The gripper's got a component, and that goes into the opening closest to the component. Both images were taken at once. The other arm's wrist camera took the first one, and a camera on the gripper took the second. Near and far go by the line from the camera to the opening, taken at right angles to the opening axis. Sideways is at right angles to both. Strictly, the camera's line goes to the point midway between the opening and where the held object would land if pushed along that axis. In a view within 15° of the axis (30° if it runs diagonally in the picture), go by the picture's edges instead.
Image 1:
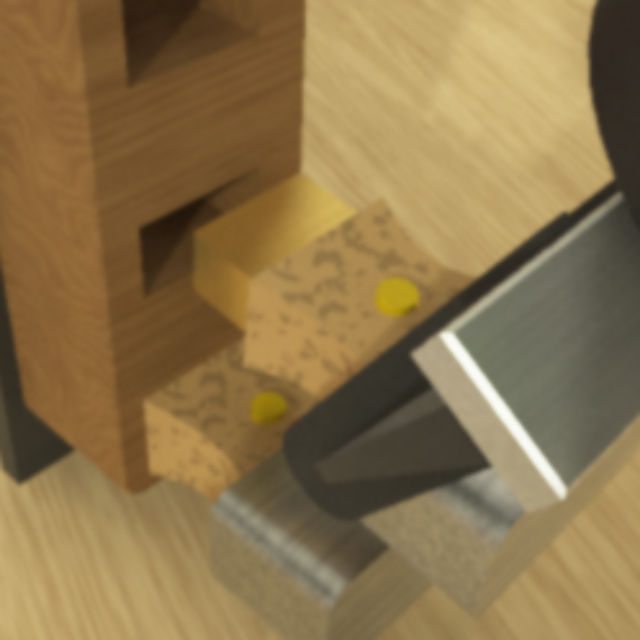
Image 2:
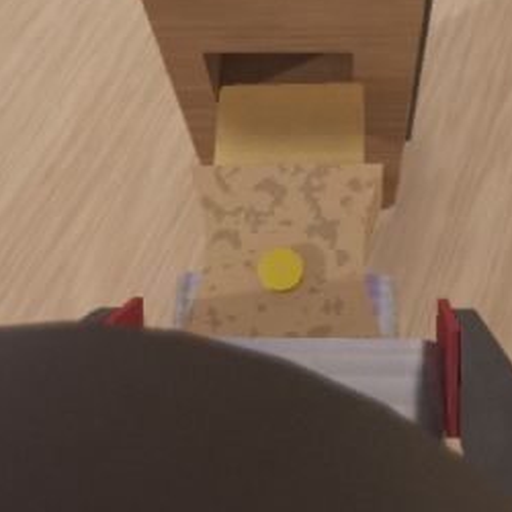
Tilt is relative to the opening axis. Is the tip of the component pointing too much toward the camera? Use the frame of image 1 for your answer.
Yes
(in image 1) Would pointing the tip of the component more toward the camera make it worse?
Yes
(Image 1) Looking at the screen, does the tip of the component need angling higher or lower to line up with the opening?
Lower
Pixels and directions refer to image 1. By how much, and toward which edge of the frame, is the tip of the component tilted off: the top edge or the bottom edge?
4° toward the top edge
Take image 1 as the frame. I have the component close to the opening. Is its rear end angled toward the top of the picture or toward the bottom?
Bottom
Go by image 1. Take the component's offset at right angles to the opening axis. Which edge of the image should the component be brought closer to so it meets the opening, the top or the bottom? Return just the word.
bottom
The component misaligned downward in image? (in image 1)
No
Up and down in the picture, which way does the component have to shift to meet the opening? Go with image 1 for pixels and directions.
Down
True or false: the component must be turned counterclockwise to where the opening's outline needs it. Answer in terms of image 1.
False
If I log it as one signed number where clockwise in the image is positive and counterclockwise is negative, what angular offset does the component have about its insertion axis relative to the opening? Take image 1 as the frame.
-2°
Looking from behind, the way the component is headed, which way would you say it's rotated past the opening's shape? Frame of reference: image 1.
Counterclockwise.
